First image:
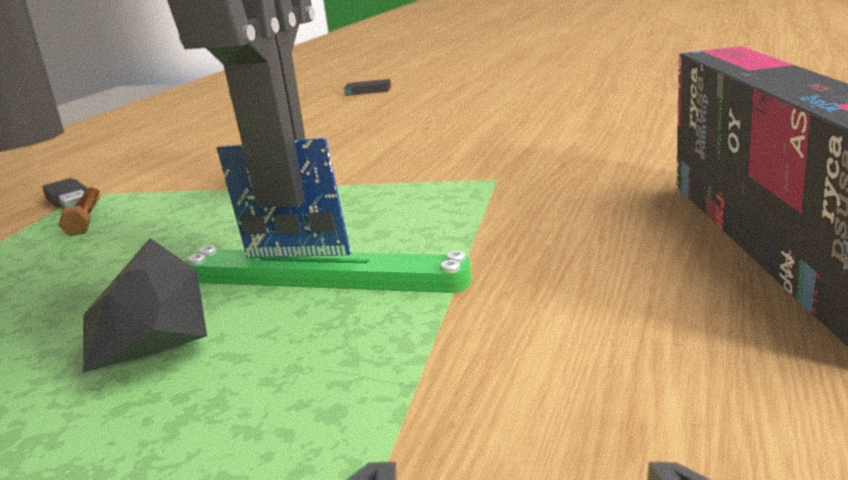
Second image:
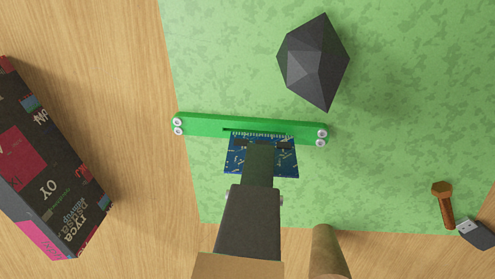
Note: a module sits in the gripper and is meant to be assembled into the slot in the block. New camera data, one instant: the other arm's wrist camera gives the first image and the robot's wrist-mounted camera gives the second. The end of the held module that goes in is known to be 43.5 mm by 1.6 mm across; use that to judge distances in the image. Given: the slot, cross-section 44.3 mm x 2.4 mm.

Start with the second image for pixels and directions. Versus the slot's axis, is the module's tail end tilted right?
Yes

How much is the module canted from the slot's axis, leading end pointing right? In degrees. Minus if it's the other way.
-3

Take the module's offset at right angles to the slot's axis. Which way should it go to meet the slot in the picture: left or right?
Left

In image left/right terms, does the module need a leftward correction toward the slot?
Yes

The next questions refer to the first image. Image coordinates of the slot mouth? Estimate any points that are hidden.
(311, 259)

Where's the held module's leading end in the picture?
(297, 255)

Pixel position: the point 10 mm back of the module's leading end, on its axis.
(291, 231)

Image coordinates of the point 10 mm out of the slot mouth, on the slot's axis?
(306, 234)

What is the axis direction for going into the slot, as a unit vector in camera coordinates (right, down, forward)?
[0.11, 0.92, 0.39]

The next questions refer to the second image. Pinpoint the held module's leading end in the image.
(262, 134)

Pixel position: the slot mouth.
(254, 132)

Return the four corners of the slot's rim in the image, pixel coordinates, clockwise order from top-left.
(223, 128), (286, 133), (285, 136), (223, 131)

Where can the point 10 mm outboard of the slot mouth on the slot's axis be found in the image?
(253, 140)

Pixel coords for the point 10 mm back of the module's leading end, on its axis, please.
(261, 142)

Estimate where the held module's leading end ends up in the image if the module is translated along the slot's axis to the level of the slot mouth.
(262, 133)

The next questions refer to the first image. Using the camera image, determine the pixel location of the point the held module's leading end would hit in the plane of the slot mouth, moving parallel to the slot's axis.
(298, 259)
